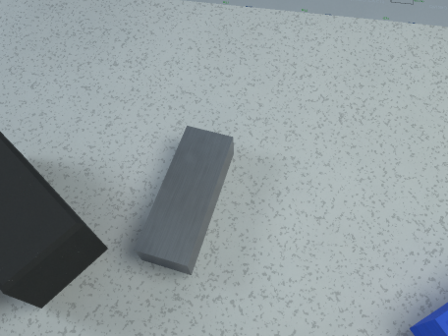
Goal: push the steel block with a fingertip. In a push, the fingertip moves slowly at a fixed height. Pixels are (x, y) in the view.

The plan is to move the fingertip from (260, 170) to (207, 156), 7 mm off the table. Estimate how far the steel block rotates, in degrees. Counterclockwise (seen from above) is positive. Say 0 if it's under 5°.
23
